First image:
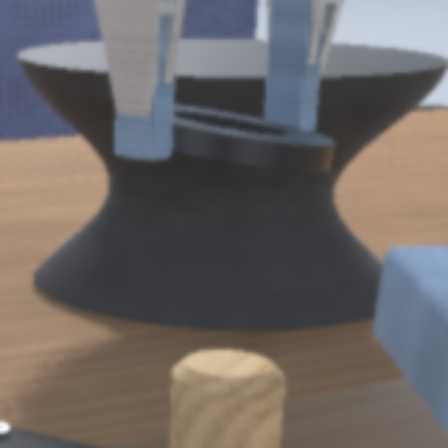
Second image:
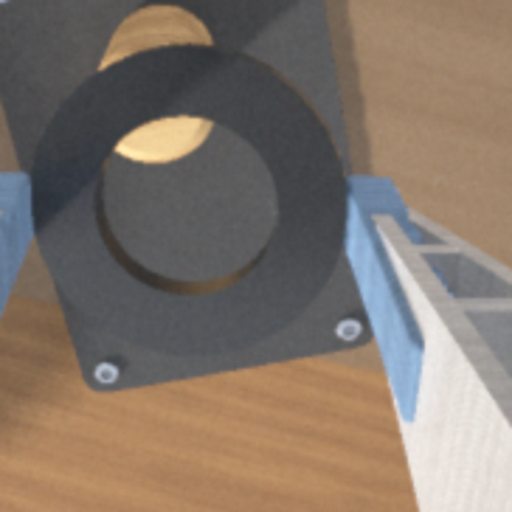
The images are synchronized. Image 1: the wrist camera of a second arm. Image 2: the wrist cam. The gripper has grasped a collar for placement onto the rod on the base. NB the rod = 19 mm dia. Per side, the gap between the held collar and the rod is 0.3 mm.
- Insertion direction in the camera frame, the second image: [-0.01, -0.41, 0.91]
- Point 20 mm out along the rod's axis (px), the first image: [235, 248]
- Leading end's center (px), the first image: [221, 149]
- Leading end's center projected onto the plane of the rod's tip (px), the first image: [208, 370]
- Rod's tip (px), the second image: [153, 105]
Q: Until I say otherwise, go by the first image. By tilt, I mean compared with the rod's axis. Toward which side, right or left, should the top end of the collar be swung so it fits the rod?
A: left
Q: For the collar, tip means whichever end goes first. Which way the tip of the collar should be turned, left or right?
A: It should be turned to the right.
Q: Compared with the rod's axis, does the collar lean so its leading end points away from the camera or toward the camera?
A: Toward
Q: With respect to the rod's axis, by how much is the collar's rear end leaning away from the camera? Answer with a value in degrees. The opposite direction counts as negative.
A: 2
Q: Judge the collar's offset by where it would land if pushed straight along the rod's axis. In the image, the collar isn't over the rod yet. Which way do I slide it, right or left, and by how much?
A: Right, 3.2 mm
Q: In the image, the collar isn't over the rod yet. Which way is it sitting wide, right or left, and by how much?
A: Left, 3.2 mm
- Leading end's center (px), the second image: [190, 197]
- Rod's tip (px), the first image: [228, 363]
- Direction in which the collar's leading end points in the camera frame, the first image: [-0.15, 0.95, 0.28]
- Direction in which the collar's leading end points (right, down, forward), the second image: [0.11, -0.30, 0.95]
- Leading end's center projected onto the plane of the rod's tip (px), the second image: [192, 105]
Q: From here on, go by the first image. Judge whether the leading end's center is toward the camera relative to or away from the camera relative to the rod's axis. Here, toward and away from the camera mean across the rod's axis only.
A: Toward
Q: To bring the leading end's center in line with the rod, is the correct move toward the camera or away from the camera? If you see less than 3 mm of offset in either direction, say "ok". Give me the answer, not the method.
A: Away
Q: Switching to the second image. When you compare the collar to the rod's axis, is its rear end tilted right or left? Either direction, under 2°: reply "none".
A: Left
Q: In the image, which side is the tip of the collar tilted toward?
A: Right
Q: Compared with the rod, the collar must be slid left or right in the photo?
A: Left
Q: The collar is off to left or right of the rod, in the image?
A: Right
